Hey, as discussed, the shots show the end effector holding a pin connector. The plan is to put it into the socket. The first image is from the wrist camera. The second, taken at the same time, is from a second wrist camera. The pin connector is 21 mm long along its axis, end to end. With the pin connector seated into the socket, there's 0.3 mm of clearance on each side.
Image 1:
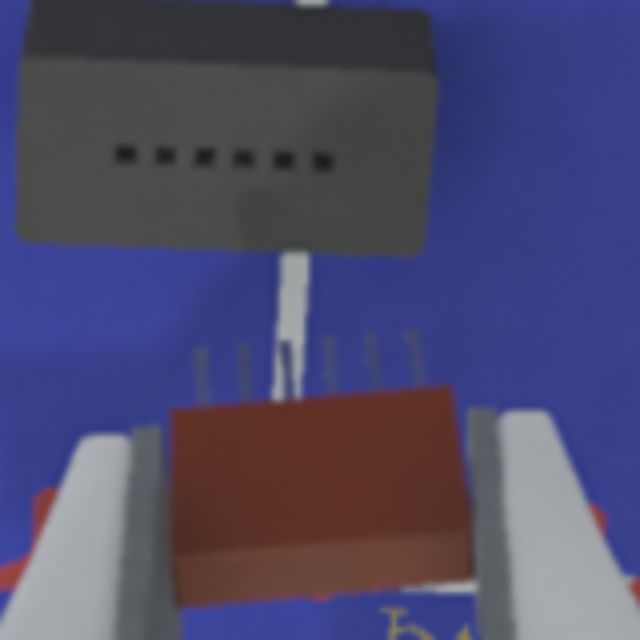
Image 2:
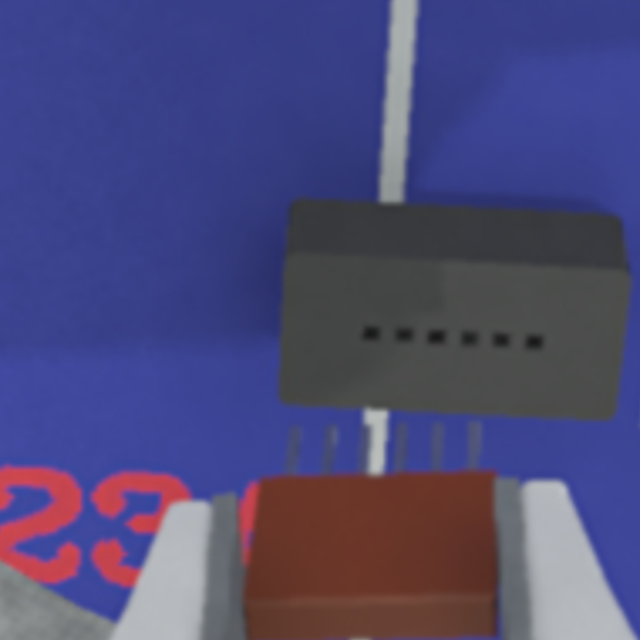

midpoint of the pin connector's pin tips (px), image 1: (307, 343)
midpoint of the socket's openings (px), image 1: (224, 159)
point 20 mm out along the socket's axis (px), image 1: (219, 345)
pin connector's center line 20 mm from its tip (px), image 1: (324, 565)
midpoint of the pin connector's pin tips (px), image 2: (384, 428)
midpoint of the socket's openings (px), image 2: (452, 338)
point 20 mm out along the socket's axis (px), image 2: (457, 500)
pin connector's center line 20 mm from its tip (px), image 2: (370, 615)
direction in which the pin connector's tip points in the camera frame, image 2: [0.03, -0.39, 0.92]
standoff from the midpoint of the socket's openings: 15.7 mm
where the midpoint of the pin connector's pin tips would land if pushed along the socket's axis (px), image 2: (386, 305)
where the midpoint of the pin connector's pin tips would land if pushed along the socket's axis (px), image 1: (305, 198)
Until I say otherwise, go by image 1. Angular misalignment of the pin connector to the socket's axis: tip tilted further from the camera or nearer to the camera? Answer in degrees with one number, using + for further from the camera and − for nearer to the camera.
0
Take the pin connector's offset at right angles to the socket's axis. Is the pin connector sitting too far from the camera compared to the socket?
Yes
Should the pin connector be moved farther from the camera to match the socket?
No
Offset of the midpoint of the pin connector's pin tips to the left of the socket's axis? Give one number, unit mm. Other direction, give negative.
-5.2
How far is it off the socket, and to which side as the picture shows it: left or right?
5.2 mm to the right
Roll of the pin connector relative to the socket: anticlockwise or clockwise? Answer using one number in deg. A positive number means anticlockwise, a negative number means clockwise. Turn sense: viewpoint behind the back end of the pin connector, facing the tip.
7
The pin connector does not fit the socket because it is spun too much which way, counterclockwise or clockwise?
counterclockwise
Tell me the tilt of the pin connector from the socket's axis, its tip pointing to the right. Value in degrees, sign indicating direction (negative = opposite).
-2
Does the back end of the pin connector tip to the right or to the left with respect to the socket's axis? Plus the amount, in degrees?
right, 2 degrees
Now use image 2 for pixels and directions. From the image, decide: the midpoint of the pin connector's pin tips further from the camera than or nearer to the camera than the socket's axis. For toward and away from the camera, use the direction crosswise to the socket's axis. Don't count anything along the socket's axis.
nearer
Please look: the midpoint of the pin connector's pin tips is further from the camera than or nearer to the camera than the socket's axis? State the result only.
nearer
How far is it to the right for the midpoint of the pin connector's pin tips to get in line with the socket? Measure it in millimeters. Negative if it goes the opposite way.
5.1
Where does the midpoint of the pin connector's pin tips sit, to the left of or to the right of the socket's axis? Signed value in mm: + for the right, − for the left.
-5.1
